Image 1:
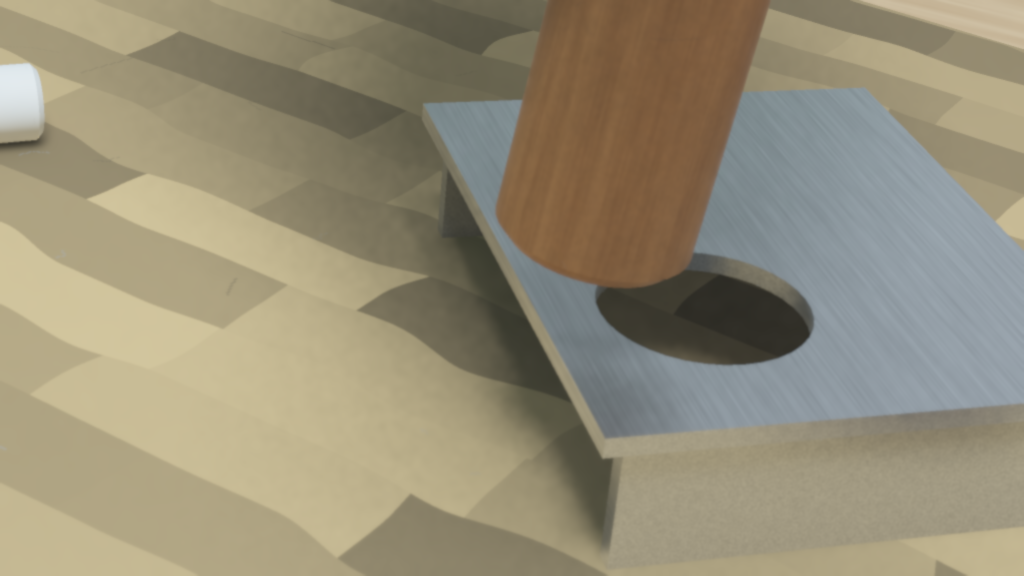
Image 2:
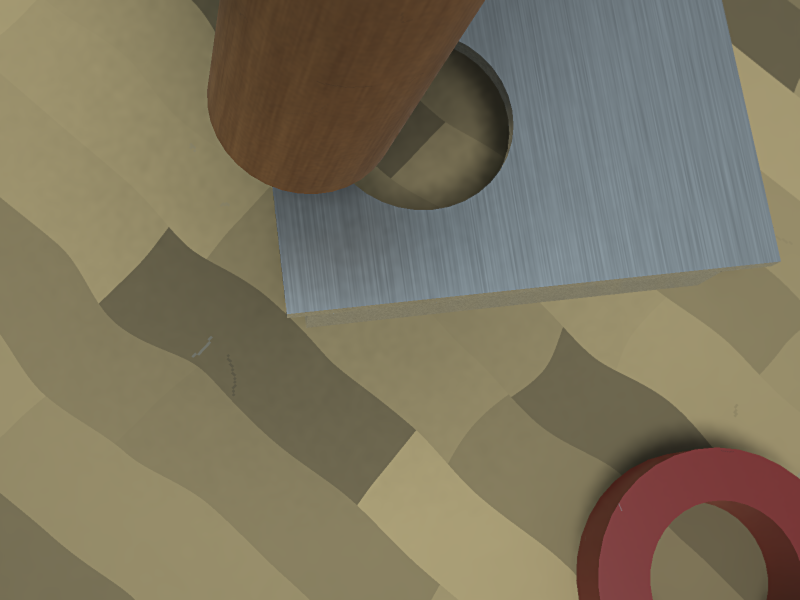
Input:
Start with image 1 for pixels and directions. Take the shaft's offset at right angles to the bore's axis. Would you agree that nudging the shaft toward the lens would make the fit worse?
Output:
Yes

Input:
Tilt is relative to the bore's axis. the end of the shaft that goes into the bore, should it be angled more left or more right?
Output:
right

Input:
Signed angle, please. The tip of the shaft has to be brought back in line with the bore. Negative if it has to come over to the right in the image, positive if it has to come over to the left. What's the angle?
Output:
-8°

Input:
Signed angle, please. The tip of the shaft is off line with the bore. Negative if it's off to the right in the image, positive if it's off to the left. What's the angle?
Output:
8°

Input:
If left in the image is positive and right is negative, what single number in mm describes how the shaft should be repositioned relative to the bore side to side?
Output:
-16 mm

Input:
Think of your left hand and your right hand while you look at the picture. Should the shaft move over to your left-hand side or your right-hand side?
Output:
It should move over to the right-hand side.

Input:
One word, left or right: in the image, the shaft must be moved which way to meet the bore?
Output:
right

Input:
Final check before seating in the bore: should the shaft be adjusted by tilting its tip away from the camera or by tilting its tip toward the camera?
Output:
It should be adjusted by tilting its tip 2° away from the camera.

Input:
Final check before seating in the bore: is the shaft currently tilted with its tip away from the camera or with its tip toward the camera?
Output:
It is tilted with its tip 2° toward the camera.
